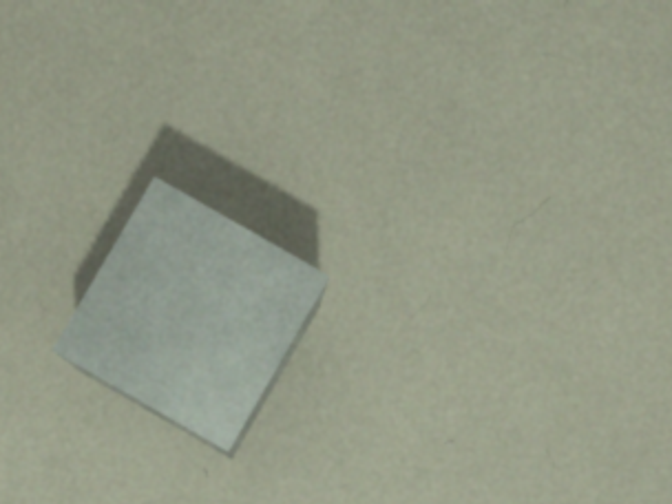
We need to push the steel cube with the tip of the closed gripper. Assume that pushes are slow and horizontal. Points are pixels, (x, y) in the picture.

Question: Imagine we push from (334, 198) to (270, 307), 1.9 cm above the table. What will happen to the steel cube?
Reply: It slides, and turns clockwise by about 15° (seen from above).
